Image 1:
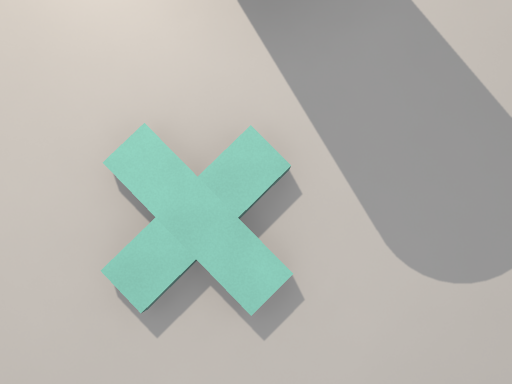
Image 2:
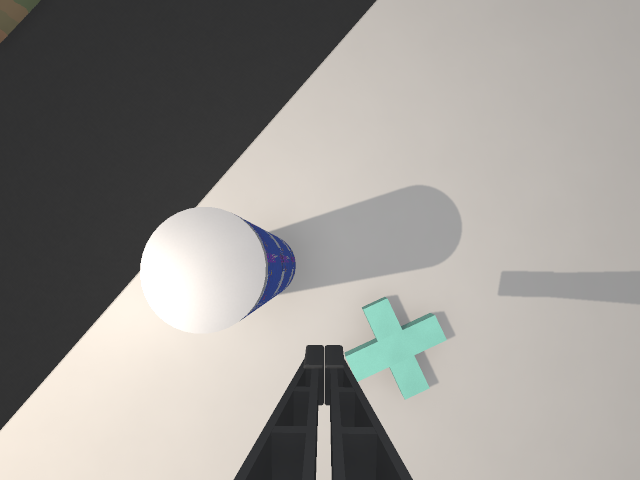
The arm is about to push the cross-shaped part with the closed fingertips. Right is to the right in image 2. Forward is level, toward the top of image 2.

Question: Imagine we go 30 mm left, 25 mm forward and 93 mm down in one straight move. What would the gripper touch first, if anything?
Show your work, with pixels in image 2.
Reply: Path of the gripper's tip: (324, 362) to (281, 282)
Height above the table: 138 mm to 45 mm
After 67 mm, a finger hits the can at (242, 318).
Answer: The can
